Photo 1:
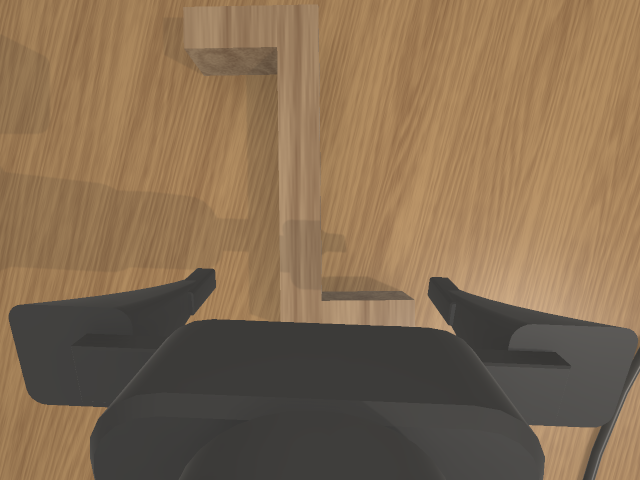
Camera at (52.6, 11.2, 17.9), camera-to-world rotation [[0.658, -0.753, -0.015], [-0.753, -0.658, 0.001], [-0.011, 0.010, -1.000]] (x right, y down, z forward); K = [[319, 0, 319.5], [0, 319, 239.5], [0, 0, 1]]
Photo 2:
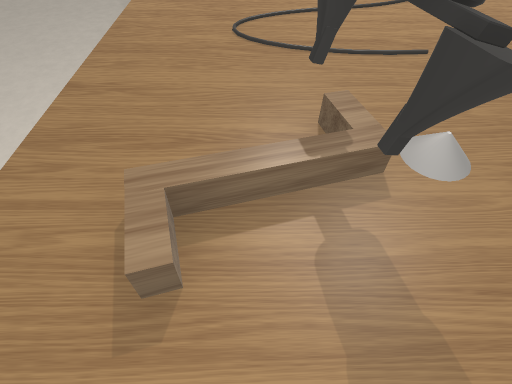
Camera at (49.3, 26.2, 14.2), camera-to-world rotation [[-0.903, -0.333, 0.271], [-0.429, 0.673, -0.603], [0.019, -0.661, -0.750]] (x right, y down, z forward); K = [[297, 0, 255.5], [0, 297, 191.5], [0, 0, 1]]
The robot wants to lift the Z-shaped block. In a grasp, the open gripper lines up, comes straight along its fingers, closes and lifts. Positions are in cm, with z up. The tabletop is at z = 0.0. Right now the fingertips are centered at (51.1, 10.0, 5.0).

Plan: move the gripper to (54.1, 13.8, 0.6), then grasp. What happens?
It's held firmly, and lifts cleanly.
